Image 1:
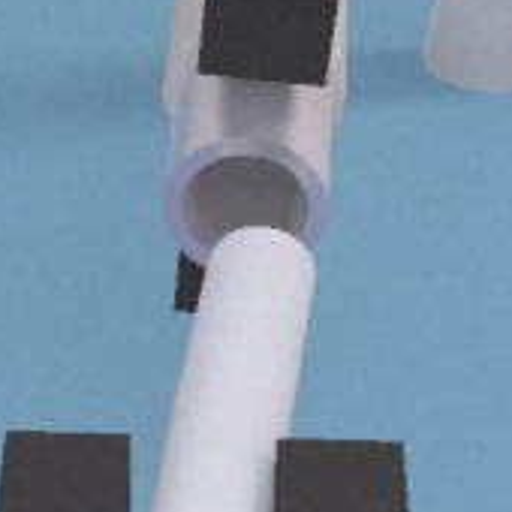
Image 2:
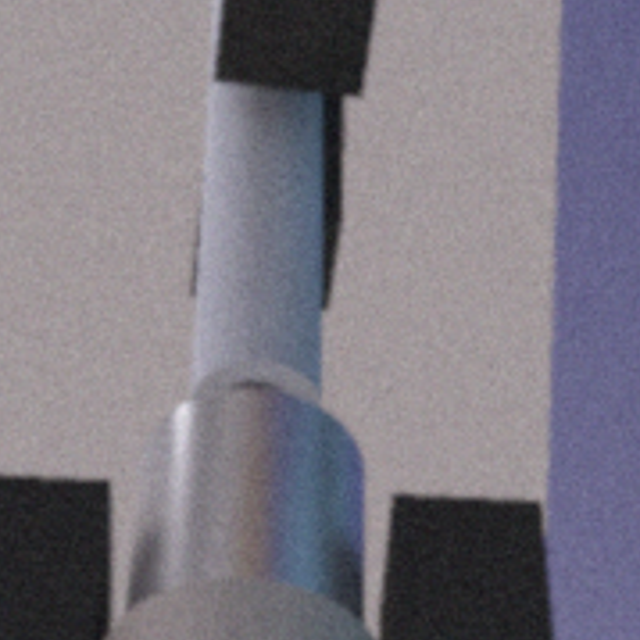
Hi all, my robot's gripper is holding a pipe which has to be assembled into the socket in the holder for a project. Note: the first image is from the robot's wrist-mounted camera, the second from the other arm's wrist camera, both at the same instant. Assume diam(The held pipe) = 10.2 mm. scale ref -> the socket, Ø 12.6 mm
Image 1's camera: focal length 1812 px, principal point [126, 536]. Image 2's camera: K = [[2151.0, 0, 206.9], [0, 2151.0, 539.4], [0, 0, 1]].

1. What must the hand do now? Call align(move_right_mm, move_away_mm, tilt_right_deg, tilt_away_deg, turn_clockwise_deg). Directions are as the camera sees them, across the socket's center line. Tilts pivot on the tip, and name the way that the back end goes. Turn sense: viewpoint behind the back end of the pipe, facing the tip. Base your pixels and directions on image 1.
align(-2.0, -0.1, 5, 1, 0)
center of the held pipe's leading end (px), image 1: [261, 272]
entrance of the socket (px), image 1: [244, 209]
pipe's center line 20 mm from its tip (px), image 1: [234, 406]
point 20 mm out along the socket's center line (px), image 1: [234, 336]
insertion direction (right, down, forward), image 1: [0.09, -0.71, 0.70]
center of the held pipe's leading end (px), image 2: [256, 408]
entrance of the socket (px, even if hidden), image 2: [252, 474]
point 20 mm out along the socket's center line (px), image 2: [260, 306]
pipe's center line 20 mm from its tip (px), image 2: [261, 238]
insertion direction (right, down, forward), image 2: [-0.05, 0.69, -0.72]
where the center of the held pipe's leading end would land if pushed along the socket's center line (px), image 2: [251, 494]
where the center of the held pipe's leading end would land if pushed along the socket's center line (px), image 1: [265, 211]

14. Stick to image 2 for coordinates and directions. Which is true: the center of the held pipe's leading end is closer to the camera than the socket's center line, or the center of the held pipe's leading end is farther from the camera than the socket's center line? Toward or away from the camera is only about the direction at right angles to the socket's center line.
farther

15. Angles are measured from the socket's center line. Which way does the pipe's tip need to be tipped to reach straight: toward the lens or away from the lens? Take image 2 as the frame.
Toward the lens, by 5°.

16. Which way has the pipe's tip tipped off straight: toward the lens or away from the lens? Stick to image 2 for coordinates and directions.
Away from the lens, by 5°.
